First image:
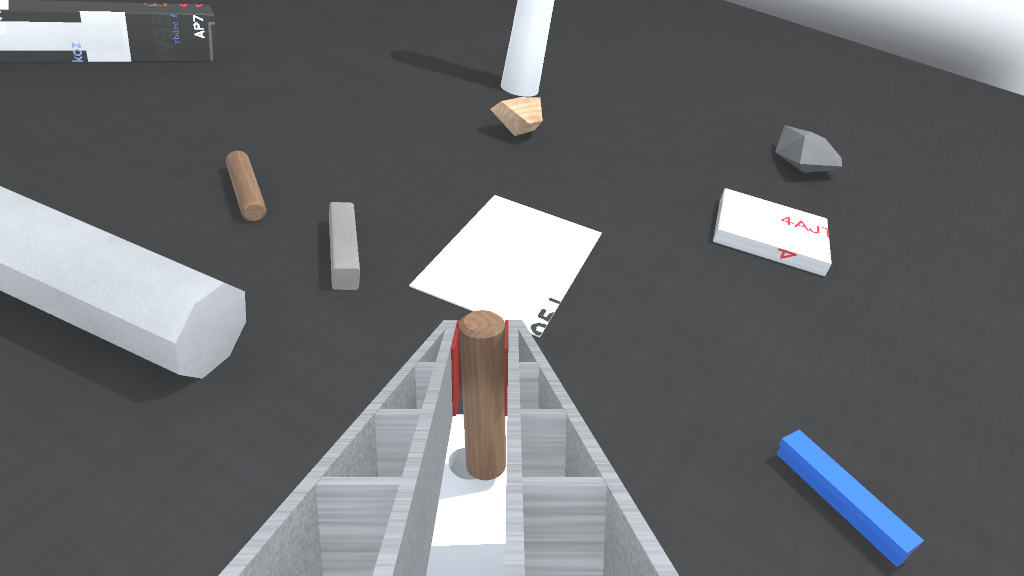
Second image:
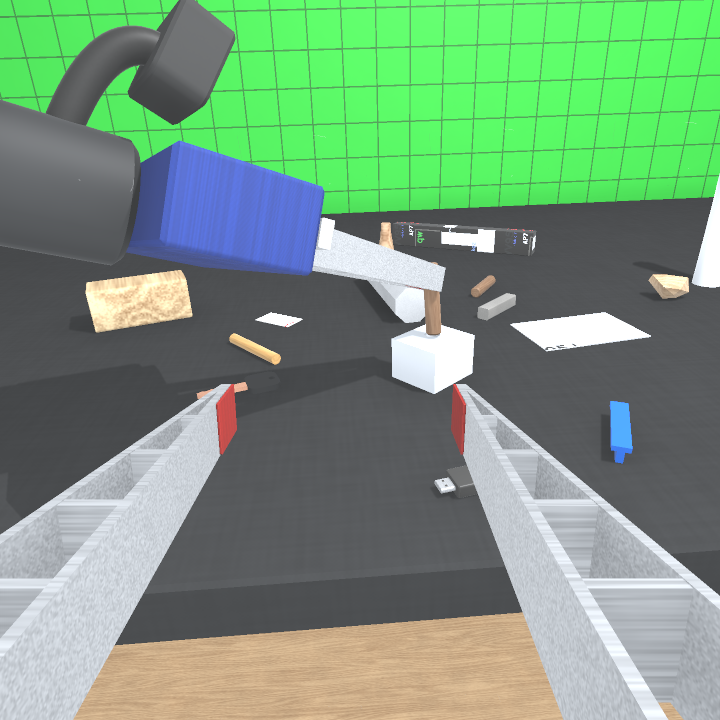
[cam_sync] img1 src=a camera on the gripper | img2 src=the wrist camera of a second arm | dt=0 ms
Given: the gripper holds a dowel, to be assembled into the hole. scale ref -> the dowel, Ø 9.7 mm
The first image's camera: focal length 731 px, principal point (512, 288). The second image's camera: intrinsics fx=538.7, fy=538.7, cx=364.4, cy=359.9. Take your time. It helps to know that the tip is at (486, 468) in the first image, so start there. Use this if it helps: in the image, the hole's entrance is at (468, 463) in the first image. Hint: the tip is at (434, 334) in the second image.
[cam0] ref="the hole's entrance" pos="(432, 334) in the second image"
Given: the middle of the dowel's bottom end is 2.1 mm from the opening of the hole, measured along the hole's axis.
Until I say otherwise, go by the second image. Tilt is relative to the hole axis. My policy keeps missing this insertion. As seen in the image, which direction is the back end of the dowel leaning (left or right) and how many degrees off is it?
Left, 5 degrees

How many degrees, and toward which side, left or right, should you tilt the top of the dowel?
5 degrees, right

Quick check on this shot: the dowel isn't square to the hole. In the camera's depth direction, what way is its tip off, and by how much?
Toward the camera, 9°

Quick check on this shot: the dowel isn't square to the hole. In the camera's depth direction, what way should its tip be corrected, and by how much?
Away from the camera, 9°

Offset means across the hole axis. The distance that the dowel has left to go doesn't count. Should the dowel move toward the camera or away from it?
away
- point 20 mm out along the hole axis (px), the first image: (480, 407)
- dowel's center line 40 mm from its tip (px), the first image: (482, 337)
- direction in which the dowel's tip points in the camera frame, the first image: [0.00, 0.83, 0.55]
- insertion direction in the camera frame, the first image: [-0.17, 0.79, 0.58]
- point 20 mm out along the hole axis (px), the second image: (433, 304)
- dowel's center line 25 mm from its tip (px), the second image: (431, 294)
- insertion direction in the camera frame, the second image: [0.03, 0.91, 0.42]
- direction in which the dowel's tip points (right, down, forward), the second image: [0.09, 0.96, 0.26]
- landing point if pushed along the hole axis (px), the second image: (433, 337)
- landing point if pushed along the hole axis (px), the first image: (484, 473)
